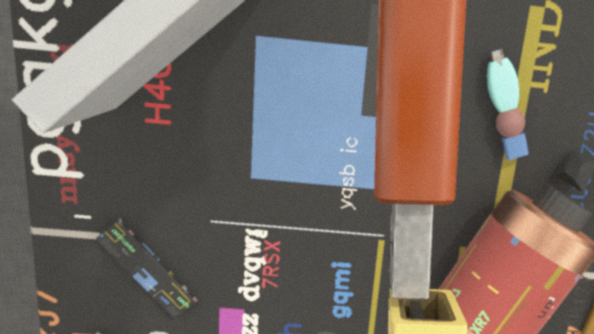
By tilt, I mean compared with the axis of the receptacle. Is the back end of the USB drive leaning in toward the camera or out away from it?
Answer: toward
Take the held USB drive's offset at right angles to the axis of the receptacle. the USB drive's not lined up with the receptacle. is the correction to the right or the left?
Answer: to the right
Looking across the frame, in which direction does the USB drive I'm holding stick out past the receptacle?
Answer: To the left.
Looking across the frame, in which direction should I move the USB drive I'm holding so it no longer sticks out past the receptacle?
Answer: To the right.
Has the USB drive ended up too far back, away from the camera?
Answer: Yes
